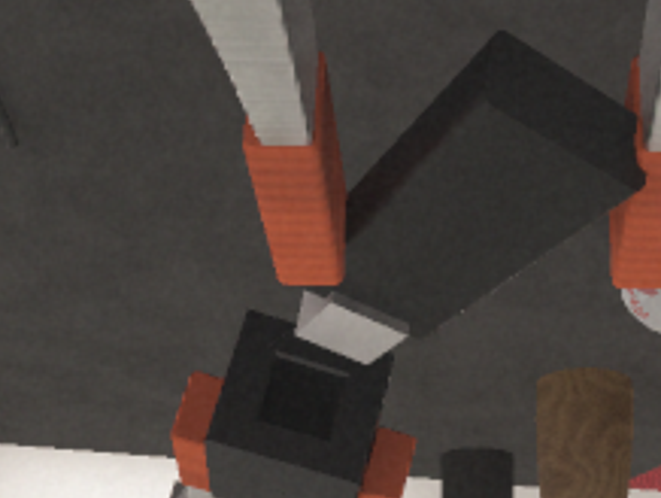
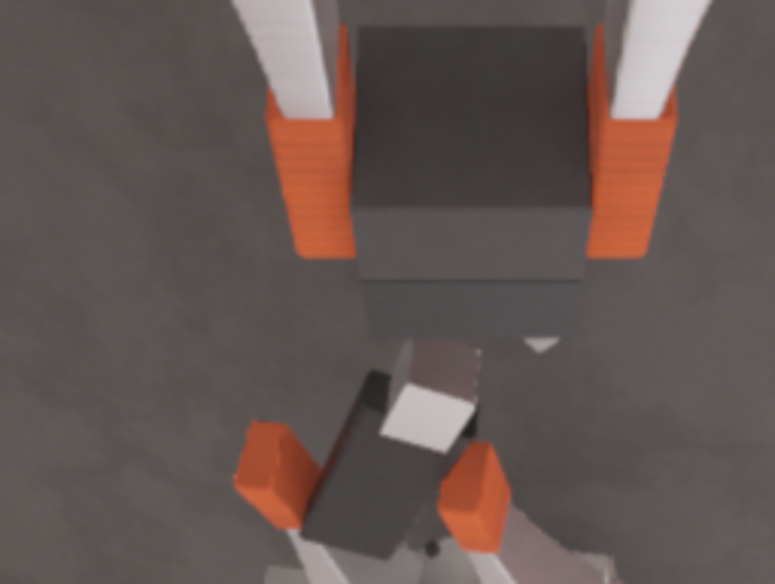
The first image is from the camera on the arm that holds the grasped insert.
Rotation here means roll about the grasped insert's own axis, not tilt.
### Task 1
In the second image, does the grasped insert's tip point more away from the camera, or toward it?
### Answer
Toward

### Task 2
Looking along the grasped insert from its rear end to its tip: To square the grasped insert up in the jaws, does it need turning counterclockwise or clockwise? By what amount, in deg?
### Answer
11° counterclockwise
